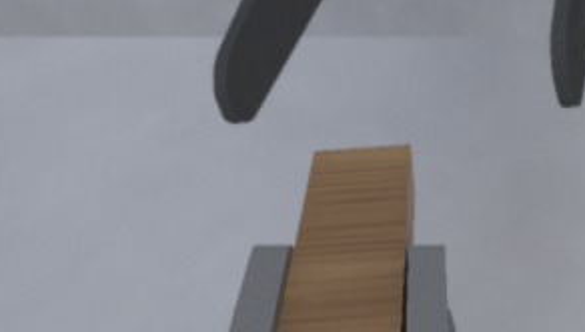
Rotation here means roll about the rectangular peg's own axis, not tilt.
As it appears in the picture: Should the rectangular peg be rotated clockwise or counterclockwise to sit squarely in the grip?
clockwise
